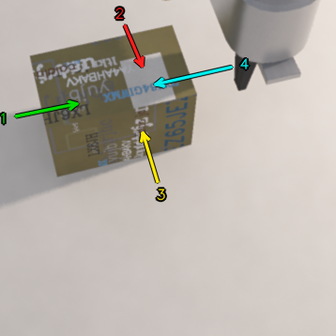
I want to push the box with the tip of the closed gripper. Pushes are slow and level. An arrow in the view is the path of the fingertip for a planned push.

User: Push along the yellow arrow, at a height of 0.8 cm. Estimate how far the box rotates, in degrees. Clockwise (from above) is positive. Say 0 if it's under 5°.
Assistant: -19

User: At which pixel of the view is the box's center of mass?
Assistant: (113, 102)

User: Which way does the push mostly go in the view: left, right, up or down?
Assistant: up

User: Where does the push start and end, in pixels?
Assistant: From (157, 181) to (142, 133)
